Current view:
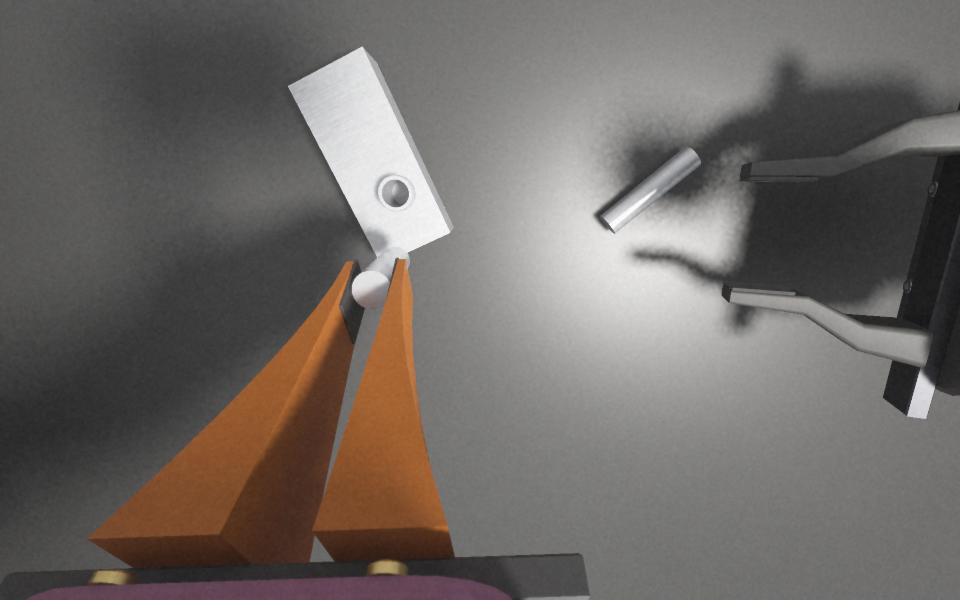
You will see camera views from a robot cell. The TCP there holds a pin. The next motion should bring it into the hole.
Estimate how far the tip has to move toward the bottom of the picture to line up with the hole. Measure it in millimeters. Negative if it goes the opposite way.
-23.1
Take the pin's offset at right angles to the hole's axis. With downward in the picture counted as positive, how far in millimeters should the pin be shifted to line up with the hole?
-23.1 mm
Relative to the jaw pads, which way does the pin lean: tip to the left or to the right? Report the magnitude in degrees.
Left, 3 deg
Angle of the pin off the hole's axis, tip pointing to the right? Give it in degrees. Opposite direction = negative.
-3
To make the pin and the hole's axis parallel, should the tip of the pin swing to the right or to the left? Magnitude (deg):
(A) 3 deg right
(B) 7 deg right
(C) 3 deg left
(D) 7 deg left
A
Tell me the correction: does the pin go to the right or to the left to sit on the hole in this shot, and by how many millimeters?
To the left, 2.7 millimeters
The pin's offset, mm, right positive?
2.7 mm
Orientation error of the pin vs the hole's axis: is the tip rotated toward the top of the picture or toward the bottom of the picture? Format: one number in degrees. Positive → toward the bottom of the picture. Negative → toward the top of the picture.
0
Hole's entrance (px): (395, 193)
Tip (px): (395, 260)
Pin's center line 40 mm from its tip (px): (375, 285)
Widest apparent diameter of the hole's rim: 29 px
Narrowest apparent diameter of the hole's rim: 27 px
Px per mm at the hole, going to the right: 2.6
